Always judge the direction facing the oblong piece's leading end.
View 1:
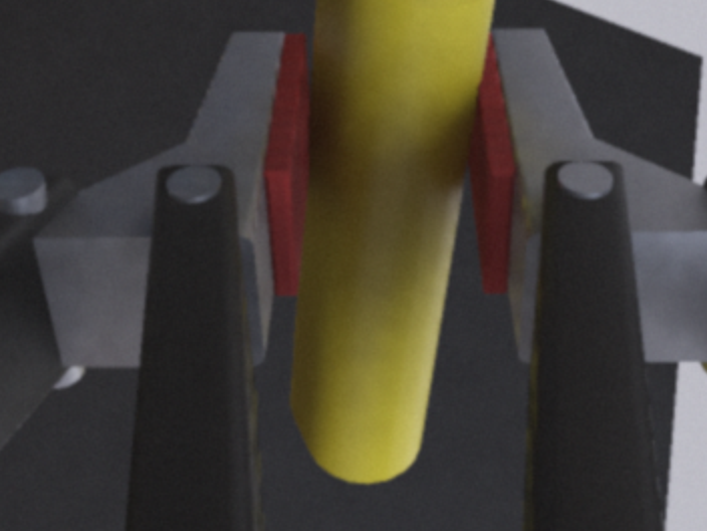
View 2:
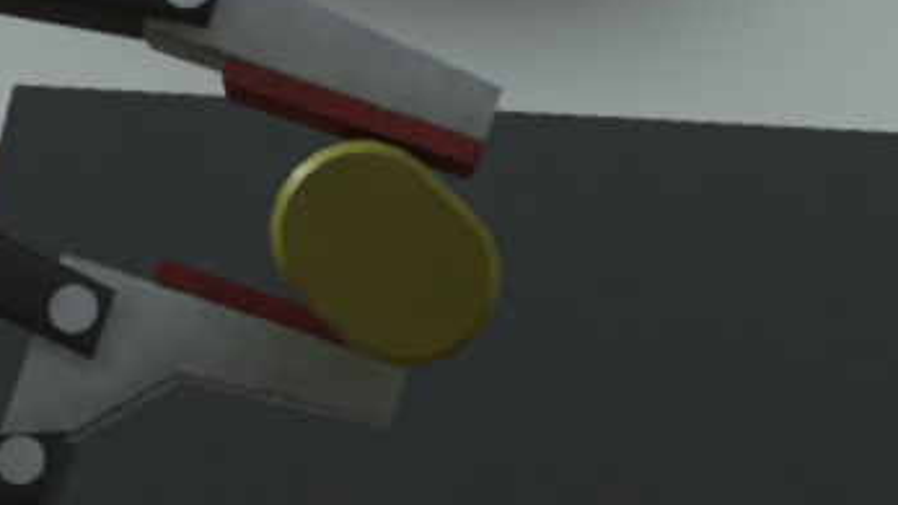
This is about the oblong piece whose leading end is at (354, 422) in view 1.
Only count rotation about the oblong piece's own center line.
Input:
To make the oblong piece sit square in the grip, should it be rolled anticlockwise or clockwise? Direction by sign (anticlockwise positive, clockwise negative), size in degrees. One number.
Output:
24.4
